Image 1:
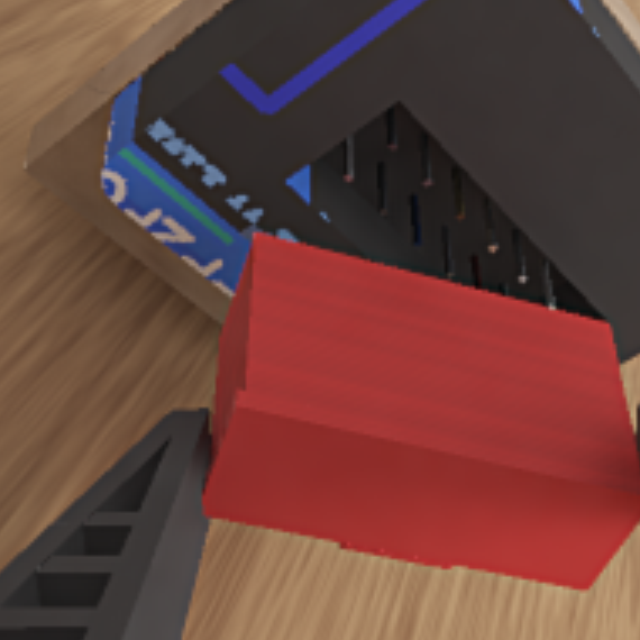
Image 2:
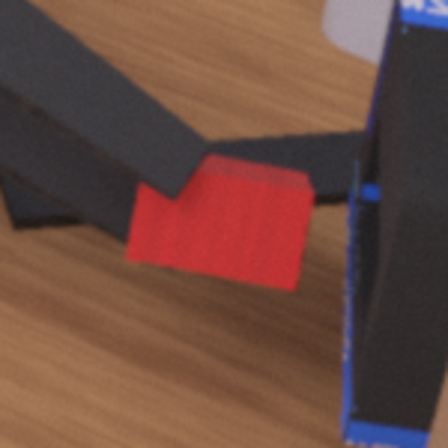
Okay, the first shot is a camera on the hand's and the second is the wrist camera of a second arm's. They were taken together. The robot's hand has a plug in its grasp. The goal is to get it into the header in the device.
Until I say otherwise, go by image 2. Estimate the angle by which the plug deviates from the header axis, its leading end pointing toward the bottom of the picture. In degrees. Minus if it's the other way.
+2
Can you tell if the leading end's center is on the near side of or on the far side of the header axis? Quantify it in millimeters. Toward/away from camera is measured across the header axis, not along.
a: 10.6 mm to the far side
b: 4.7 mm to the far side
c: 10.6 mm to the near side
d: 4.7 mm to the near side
b
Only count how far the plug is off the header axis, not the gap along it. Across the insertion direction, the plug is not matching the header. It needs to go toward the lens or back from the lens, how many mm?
Toward the lens, 4.7 mm.
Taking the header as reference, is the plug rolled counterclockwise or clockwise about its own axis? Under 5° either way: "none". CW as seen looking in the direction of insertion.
counterclockwise
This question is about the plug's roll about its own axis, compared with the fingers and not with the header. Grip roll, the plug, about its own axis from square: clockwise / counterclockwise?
clockwise
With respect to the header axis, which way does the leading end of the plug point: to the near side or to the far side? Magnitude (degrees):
1° to the near side
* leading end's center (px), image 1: (414, 328)
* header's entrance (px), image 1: (456, 255)
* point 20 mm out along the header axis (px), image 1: (472, 385)
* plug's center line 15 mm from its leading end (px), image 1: (421, 428)
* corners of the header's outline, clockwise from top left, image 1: (285, 181), (399, 100), (607, 321), (502, 380)
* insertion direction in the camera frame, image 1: [-0.04, -0.76, 0.65]
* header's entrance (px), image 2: (370, 221)
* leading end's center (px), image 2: (301, 228)
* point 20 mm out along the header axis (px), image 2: (241, 201)
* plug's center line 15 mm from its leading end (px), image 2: (206, 209)
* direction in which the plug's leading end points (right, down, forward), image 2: [0.98, 0.19, -0.05]
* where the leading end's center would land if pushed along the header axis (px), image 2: (364, 238)
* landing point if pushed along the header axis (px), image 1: (409, 267)
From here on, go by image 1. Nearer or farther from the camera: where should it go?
nearer
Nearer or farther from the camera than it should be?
farther
